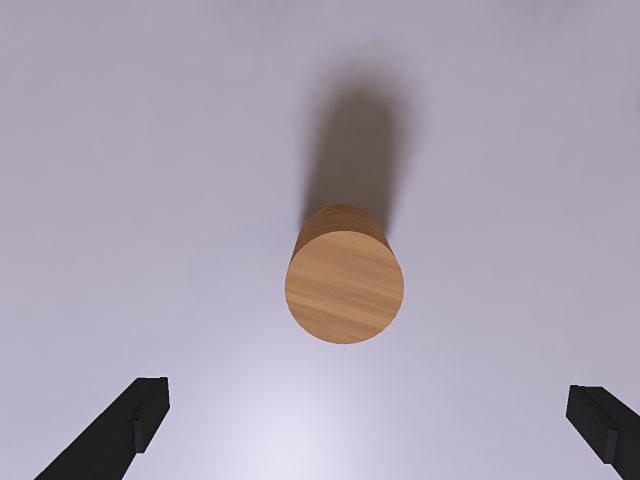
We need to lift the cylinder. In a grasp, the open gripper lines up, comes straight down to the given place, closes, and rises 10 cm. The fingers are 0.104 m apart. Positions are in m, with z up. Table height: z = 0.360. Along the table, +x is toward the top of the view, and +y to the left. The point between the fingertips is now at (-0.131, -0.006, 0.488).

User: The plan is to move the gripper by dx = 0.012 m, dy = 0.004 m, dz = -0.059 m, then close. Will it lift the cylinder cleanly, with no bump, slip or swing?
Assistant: No.

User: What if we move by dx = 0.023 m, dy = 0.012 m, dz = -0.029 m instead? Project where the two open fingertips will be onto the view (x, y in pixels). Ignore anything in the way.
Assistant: (157, 276) and (490, 281)

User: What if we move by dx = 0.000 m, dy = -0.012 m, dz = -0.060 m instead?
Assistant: (252, 308) and (523, 313)

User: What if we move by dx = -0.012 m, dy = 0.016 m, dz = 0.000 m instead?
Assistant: (114, 430) and (500, 439)

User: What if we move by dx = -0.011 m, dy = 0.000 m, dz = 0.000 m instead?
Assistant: (172, 427) and (562, 435)

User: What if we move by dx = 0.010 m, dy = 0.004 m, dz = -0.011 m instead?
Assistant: (164, 338) and (537, 344)

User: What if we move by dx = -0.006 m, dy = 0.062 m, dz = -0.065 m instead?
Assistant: (73, 315) and (330, 319)

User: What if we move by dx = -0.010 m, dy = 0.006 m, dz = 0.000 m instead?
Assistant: (151, 424) and (540, 432)

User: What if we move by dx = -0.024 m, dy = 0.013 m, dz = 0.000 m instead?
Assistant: (130, 469) and (509, 478)
